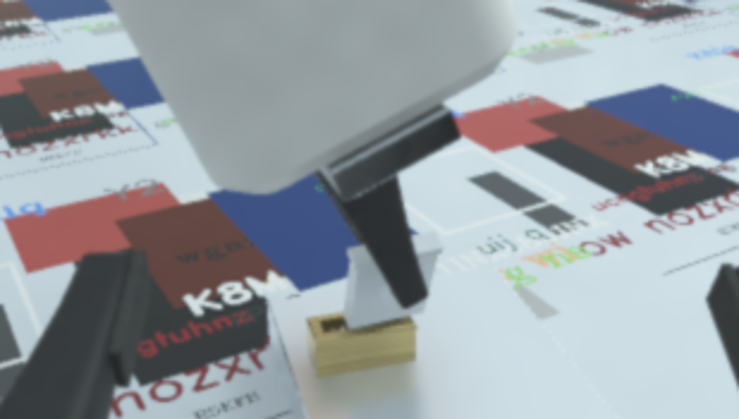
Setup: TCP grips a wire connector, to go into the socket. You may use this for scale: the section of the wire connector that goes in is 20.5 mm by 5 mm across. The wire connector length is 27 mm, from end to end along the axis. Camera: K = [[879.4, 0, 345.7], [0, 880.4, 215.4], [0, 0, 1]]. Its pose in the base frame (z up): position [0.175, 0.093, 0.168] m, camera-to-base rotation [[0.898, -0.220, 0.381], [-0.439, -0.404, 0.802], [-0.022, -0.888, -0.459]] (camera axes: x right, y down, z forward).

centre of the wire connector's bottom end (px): (383, 313)
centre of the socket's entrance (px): (360, 320)
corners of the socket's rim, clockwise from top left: (318, 320), (396, 308), (403, 319), (323, 333)
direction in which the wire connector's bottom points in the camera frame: [-0.08, 0.67, 0.74]
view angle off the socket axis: 56°
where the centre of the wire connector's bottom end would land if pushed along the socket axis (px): (383, 319)
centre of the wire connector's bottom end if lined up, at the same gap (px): (360, 314)
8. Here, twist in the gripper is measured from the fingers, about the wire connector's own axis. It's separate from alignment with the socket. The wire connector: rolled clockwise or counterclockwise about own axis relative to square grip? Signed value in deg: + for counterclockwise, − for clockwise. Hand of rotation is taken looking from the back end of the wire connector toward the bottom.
0
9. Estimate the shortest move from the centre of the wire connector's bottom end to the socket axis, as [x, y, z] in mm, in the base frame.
[-5.4, 2.5, 0.0]
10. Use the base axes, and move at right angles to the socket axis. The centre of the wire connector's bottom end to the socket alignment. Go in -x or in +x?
-x
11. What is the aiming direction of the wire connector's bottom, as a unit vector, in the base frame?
[0.07, 0.36, -0.93]
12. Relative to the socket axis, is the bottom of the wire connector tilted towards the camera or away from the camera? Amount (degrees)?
21° away
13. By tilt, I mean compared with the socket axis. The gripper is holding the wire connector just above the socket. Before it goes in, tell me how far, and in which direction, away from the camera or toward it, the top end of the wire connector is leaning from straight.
21 degrees, toward the camera
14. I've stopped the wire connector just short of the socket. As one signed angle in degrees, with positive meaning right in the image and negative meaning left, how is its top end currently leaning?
6°
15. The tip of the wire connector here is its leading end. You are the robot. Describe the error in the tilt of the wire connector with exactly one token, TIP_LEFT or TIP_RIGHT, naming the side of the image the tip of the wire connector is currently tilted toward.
TIP_LEFT
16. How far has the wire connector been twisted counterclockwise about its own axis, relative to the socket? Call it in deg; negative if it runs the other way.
4
